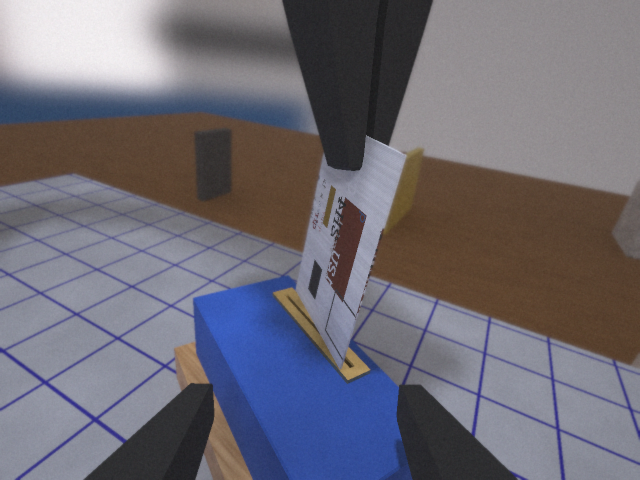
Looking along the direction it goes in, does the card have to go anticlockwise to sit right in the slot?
Yes
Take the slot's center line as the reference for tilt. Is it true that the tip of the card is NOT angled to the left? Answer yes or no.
no
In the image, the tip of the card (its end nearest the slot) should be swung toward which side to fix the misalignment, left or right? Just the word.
right
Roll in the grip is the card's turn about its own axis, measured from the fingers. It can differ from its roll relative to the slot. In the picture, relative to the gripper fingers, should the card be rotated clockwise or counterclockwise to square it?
It should be rotated counterclockwise.
